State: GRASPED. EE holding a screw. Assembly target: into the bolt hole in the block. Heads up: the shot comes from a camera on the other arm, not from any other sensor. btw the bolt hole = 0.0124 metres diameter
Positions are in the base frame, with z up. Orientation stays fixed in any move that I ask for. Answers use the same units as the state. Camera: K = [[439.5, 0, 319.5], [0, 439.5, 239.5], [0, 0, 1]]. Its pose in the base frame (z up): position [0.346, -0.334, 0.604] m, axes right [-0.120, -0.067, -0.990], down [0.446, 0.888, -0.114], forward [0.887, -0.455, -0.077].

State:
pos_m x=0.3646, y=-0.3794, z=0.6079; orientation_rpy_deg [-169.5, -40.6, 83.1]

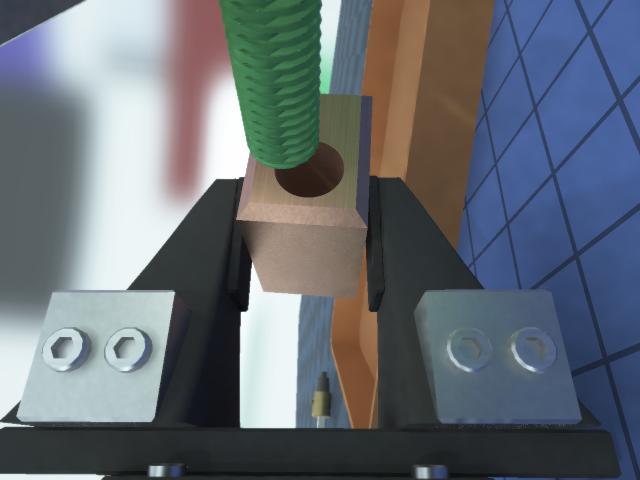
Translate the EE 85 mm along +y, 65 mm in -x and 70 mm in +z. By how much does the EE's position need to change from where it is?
x=-0.0650, y=0.0850, z=0.0700
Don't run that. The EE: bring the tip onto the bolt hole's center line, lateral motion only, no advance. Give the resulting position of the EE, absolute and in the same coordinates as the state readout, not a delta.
x=0.3641, y=-0.3797, z=0.6040
